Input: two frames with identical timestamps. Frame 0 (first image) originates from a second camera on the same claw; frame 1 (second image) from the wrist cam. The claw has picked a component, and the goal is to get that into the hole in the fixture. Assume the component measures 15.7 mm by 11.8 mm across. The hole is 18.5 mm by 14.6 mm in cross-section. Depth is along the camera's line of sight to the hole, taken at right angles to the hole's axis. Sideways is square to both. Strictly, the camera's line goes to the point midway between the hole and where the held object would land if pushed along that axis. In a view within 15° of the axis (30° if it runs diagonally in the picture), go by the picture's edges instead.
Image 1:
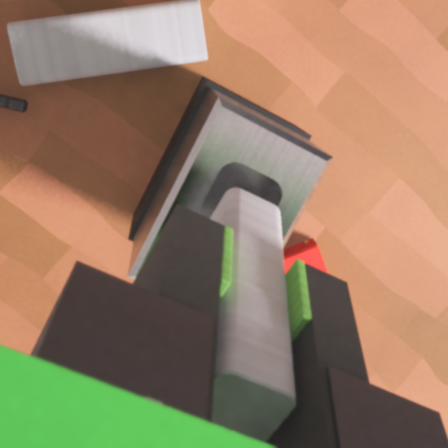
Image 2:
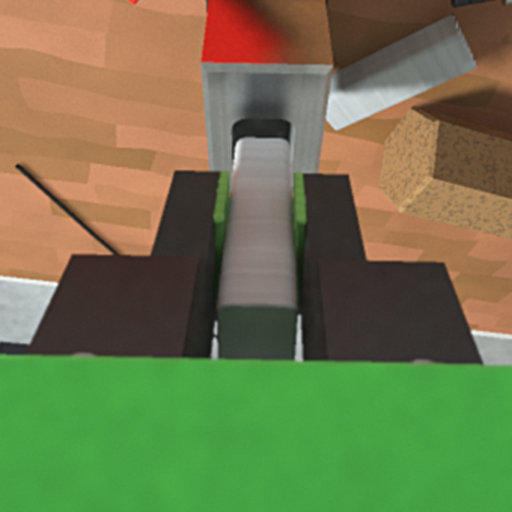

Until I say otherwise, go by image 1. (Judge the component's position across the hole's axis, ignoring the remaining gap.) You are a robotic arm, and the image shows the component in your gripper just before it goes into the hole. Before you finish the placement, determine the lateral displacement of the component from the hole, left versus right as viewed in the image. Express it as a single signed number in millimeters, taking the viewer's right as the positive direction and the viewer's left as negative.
-1.0 mm

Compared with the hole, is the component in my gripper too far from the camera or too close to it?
It's too far from the camera.

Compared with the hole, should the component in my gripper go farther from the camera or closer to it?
It should go closer to the camera.

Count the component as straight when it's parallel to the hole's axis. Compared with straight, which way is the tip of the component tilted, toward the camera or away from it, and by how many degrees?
Toward the camera, 12°

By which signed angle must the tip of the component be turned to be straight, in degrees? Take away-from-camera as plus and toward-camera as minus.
+12°

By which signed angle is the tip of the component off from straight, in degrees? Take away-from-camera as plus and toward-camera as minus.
-12°

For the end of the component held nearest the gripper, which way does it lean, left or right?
left

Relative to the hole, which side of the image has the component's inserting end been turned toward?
Right
